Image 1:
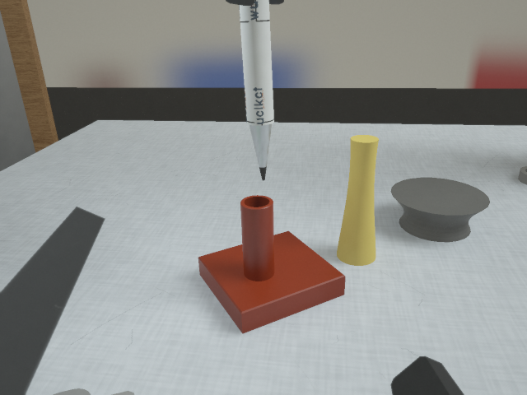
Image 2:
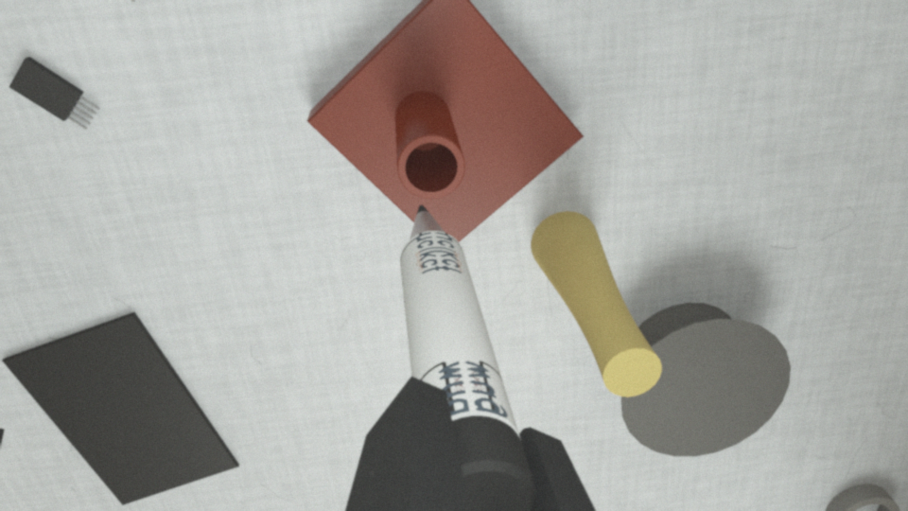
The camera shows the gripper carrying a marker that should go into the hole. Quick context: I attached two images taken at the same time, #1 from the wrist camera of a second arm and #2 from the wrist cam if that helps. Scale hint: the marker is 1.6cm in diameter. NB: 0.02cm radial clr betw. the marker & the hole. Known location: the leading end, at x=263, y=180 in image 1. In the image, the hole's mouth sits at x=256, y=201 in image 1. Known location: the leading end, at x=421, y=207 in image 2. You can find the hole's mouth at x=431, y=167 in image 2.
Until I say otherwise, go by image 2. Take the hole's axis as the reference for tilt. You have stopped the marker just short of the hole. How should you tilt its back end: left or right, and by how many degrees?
Left, 2°
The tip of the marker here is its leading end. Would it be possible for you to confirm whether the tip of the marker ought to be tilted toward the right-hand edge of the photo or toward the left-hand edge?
It ought to be tilted toward the right-hand edge.
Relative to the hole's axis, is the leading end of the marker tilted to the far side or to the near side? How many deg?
far side, 2°
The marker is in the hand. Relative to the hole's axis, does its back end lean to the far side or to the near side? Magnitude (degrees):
near side, 2°
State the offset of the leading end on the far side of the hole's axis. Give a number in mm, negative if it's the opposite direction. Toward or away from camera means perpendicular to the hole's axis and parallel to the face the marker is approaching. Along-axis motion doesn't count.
5
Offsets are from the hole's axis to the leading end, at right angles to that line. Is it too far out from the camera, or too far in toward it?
Too far out from the camera, 5 mm.
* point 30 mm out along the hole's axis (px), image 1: x=255, y=157
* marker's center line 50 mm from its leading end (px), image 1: x=259, y=98
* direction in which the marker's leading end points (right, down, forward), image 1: [0.05, 0.92, 0.38]
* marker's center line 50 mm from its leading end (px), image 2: x=437, y=286
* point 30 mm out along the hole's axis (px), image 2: x=437, y=205
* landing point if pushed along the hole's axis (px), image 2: x=419, y=185
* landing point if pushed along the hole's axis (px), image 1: x=264, y=205
